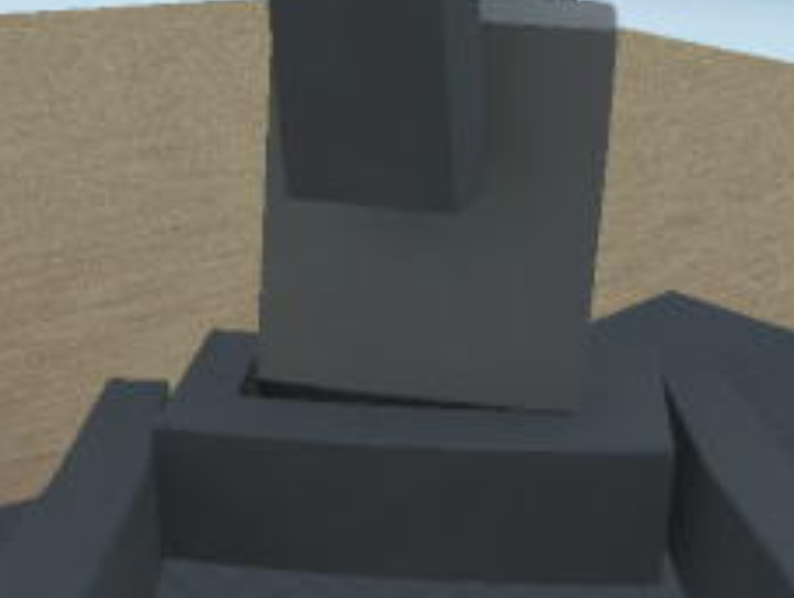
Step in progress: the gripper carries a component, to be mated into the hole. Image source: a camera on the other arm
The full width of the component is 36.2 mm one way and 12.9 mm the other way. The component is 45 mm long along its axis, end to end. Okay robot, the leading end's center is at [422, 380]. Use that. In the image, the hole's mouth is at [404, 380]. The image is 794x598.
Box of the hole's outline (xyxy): [234, 347, 564, 411]
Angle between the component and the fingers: 6.2°
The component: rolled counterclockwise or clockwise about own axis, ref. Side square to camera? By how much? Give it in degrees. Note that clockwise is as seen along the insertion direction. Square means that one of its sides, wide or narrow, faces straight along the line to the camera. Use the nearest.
Clockwise, 5.3°
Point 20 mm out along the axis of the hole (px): [406, 223]
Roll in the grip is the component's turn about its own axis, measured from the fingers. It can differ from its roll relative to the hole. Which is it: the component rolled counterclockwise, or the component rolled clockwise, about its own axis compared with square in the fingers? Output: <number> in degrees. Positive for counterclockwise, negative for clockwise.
18.7
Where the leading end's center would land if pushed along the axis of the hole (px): [422, 391]
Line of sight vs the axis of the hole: 64.6°
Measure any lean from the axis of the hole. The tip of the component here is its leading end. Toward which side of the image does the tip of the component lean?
Left
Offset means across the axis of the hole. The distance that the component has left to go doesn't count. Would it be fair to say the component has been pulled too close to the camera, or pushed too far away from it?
pulled
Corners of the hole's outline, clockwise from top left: [258, 347], [562, 360], [564, 411], [234, 395]
